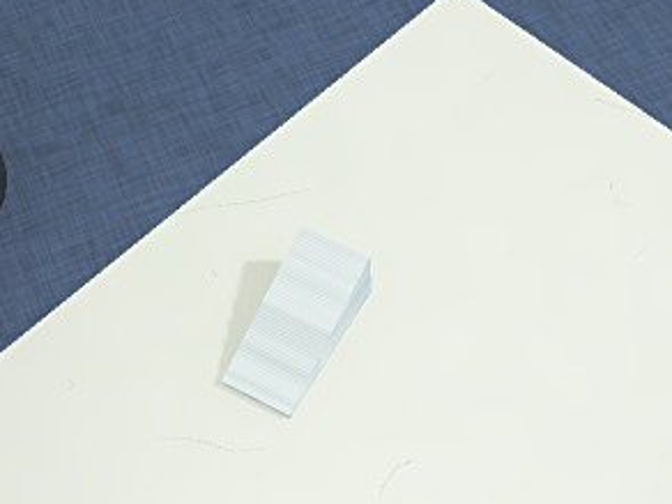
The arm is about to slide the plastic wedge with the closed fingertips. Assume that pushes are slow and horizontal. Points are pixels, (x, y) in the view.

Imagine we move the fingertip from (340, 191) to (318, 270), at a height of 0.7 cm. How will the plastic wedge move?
It slides along with almost no turn.
